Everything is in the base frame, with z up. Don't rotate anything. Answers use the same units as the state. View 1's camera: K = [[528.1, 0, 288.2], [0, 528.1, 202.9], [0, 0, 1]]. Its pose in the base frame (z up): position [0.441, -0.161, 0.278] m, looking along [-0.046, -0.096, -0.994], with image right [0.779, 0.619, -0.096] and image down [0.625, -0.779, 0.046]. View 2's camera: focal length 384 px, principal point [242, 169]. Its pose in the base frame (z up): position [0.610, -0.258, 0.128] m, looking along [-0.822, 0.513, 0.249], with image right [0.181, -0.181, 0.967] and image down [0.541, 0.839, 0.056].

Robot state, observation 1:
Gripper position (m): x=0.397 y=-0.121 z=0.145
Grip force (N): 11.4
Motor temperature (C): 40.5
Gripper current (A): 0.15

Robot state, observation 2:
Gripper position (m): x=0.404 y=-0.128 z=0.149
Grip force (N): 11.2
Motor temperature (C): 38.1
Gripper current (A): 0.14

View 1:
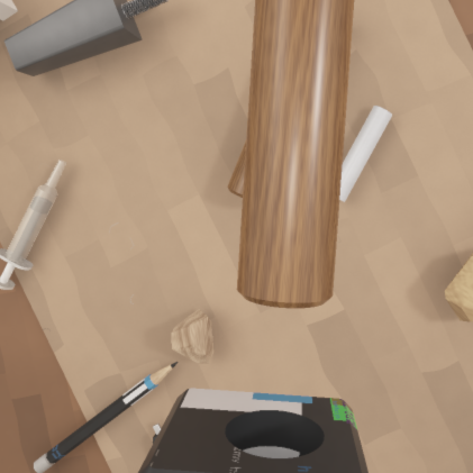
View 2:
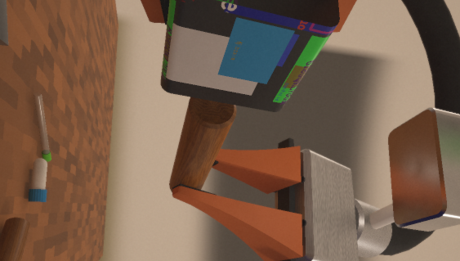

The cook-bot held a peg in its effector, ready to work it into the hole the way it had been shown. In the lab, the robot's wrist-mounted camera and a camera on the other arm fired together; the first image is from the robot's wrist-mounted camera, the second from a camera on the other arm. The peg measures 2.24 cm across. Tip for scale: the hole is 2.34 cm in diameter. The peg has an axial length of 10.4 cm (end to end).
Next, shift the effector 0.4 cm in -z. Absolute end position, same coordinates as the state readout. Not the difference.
x=0.404 y=-0.128 z=0.145
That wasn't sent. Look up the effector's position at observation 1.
x=0.397 y=-0.121 z=0.145
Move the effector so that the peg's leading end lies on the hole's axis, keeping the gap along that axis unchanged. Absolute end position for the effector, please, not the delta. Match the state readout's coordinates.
x=0.404 y=-0.128 z=0.149
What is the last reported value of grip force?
11.2 N
